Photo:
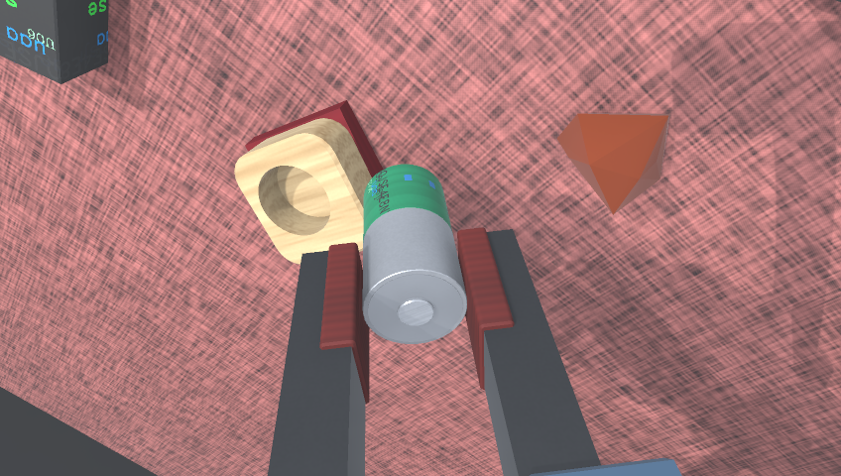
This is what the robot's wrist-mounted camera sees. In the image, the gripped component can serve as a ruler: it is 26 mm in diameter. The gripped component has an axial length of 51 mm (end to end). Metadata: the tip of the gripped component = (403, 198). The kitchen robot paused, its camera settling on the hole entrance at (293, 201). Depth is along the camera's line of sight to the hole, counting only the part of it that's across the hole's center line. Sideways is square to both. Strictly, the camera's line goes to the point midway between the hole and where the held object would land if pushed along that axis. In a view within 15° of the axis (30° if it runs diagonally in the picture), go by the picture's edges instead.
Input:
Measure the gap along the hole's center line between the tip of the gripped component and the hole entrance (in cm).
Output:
0.4 cm
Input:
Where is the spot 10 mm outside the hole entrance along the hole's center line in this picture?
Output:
(280, 215)
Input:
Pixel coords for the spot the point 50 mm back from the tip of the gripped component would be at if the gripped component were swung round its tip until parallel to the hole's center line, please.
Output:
(347, 290)
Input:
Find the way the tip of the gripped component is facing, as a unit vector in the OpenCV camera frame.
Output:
[-0.08, -0.61, 0.79]
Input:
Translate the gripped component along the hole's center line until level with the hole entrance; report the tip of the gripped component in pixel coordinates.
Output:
(407, 192)
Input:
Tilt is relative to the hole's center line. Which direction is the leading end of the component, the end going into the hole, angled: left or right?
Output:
left
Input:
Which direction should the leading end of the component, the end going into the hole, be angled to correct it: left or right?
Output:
right
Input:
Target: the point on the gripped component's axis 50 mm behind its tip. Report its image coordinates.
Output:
(415, 310)
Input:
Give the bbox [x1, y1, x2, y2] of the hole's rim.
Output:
[258, 165, 330, 235]
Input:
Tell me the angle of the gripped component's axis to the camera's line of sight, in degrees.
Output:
33.4 degrees
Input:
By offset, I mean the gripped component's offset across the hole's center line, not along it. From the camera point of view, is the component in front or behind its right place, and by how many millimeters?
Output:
In front, 33 mm
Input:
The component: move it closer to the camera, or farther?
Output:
Farther
